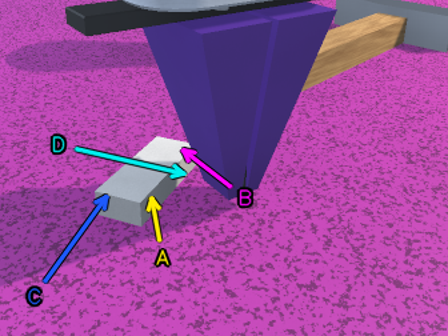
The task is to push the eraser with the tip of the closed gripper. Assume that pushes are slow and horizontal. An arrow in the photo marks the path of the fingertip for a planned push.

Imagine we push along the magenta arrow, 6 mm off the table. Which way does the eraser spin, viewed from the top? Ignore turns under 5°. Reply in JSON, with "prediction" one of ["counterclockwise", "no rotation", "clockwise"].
{"prediction": "counterclockwise"}
